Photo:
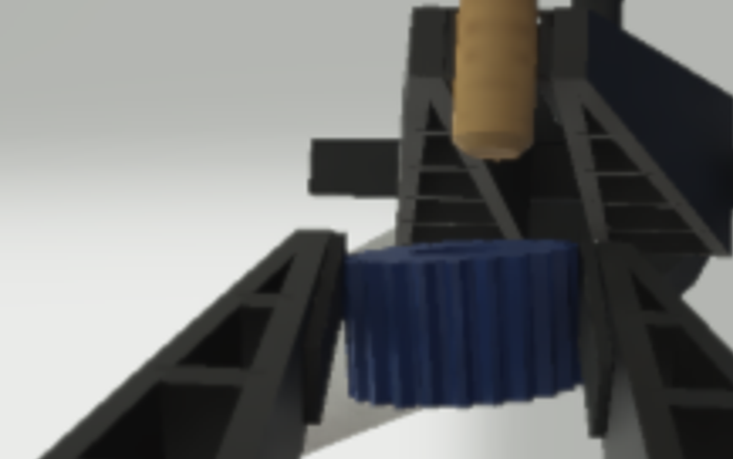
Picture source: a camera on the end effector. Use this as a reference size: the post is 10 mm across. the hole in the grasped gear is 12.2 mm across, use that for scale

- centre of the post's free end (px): [492, 153]
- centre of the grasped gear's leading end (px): [458, 250]
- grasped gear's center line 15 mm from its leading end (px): [465, 371]
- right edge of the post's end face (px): [519, 154]
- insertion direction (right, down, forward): [0.04, -1.00, 0.09]
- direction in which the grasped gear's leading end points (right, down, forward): [-0.05, -0.99, -0.15]
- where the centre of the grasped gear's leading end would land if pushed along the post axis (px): [463, 151]
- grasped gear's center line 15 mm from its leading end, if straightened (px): [452, 373]
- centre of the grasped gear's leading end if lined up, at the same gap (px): [487, 251]

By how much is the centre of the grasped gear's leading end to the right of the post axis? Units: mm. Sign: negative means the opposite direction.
-4

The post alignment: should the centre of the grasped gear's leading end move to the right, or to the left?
right

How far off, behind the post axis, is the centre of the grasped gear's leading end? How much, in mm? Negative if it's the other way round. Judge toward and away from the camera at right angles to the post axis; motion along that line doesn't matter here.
0

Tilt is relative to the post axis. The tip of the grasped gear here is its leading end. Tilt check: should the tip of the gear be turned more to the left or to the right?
right

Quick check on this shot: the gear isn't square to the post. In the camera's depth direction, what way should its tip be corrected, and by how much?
Away from the camera, 13°
